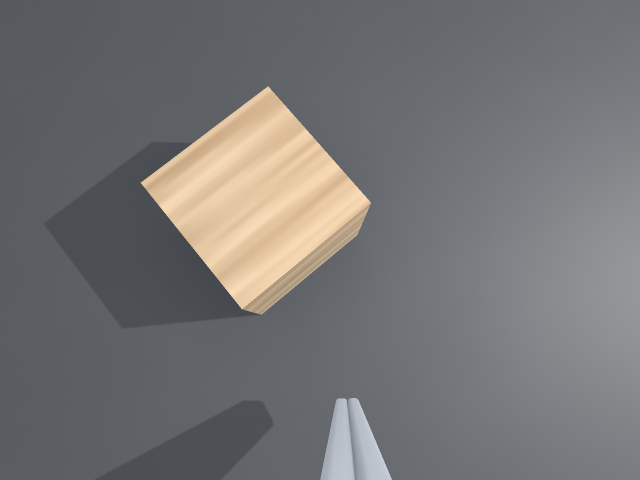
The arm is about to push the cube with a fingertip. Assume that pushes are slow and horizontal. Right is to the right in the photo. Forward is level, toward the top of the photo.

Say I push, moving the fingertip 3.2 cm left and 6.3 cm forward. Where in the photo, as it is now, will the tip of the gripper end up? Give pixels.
[256, 227]

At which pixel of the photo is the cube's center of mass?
[264, 212]

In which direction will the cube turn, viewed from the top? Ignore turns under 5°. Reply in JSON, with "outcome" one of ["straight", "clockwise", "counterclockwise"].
{"outcome": "clockwise"}
